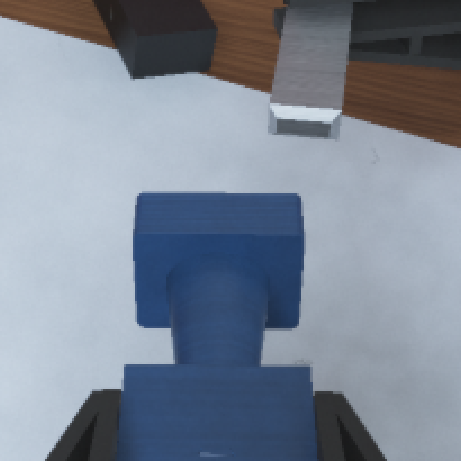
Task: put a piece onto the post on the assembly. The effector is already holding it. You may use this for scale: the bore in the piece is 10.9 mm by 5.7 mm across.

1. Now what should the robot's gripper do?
Tilt the piece's rear end 7 degrees to the left and 4 degrees away from the viewer, pivoting on its leading end. Shift the piece 8.9 mm to the right and 2.1 mm away from the viewer. Then slide it straight on.
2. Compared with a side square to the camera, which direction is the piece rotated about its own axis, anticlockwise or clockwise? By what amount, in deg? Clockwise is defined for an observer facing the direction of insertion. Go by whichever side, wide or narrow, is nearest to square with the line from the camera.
0 degrees
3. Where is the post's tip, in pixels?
[303, 127]
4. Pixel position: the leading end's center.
[218, 239]
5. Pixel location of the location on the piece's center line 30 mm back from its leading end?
[217, 411]
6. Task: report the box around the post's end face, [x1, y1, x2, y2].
[276, 118, 330, 137]
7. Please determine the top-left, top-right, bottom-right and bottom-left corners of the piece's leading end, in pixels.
[135, 190], [302, 191], [295, 285], [140, 284]
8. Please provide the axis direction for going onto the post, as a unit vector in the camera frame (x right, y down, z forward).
[0.15, -0.70, 0.70]
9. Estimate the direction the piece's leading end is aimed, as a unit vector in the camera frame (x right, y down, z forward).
[0.02, -0.67, 0.75]
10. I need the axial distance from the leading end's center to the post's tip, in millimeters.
29.2 mm
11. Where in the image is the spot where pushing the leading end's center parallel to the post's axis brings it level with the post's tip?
[245, 106]
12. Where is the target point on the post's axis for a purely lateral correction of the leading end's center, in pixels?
[283, 262]
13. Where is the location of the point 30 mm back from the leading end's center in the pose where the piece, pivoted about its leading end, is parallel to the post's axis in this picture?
[181, 419]
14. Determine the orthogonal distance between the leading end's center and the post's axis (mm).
9.1 mm
